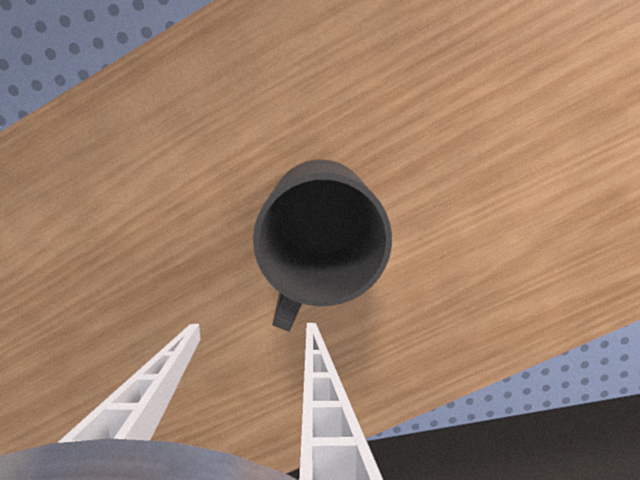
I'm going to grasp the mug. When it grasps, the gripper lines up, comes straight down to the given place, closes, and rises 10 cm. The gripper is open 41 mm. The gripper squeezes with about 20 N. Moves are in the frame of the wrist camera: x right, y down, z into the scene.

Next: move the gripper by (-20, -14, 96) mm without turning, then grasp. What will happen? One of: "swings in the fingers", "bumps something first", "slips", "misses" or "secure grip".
bumps something first
